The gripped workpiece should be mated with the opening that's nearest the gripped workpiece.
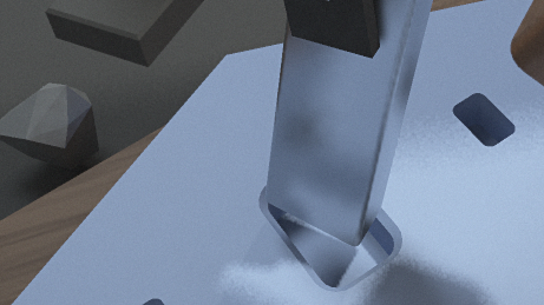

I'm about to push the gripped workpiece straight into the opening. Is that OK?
Not yet. Tilt the gripped workpiece's back end 10° left, pivoting on its tip. Turn it 28° clockwise, as seen from its back end. Then slide it straight in.

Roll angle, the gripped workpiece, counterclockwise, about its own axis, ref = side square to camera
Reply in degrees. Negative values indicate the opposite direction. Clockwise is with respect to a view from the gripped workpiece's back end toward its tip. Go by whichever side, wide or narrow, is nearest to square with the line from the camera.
-19

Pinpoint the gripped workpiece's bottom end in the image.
(323, 203)

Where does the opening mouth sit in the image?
(329, 219)

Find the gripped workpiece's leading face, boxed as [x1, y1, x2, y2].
[262, 159, 383, 249]

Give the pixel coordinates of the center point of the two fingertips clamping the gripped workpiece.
(357, 12)

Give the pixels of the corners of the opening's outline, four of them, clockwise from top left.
(259, 196), (326, 154), (401, 243), (331, 291)

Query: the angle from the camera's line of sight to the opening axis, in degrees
30

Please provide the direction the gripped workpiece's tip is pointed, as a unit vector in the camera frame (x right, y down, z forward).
[-0.10, 0.71, 0.70]

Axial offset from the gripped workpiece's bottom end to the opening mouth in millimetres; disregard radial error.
7.3 mm

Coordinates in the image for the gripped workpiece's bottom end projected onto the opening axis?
(327, 203)

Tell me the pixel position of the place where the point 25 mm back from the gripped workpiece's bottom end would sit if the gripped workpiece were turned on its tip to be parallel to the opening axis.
(314, 144)

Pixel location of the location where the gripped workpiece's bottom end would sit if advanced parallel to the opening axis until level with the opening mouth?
(325, 218)
